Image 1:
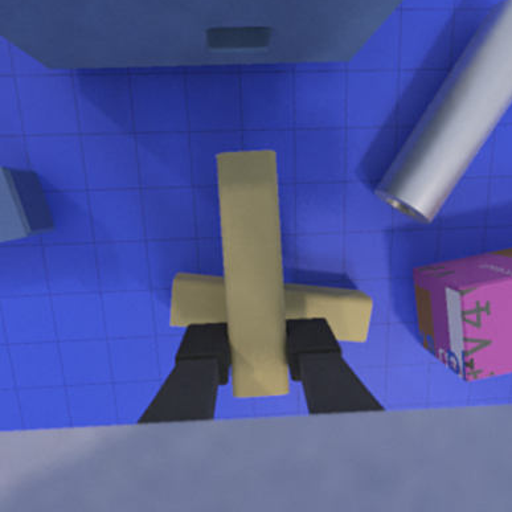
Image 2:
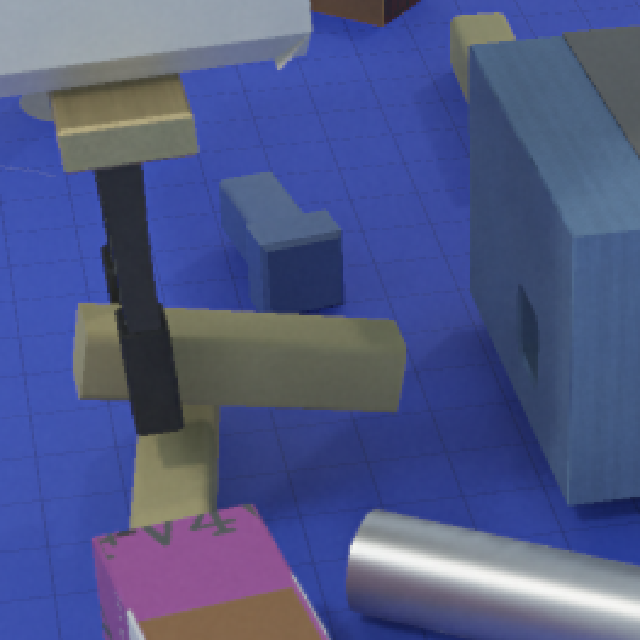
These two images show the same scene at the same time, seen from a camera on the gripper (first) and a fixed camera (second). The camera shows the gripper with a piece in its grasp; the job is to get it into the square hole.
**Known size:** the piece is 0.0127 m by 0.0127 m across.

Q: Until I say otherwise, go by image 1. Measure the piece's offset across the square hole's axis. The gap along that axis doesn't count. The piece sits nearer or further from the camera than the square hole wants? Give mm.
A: Further, 3 mm.
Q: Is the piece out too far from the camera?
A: Yes
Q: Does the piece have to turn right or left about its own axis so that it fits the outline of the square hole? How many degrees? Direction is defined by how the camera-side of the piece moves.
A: Right, 3 deg
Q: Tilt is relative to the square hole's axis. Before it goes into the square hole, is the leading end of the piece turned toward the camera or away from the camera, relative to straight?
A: away
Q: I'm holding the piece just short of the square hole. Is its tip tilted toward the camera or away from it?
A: Away from the camera.
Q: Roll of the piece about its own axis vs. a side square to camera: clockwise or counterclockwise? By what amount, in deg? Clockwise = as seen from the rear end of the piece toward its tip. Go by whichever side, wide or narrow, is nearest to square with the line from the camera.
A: 0 deg
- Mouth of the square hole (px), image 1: (239, 40)
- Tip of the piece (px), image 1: (246, 159)
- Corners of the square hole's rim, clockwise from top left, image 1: (204, 29), (275, 27), (269, 50), (208, 52)
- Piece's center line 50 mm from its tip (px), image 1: (260, 378)
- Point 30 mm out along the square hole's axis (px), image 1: (247, 191)
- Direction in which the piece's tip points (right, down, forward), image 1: [-0.06, -1.00, -0.06]
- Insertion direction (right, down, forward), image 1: [-0.04, -0.97, -0.25]
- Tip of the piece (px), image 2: (394, 366)
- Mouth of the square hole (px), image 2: (527, 336)
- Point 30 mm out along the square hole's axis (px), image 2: (352, 356)
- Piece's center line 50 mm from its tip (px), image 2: (94, 351)
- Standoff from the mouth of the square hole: 23 mm
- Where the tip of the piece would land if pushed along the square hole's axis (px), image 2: (527, 350)
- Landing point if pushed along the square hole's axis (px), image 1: (240, 45)
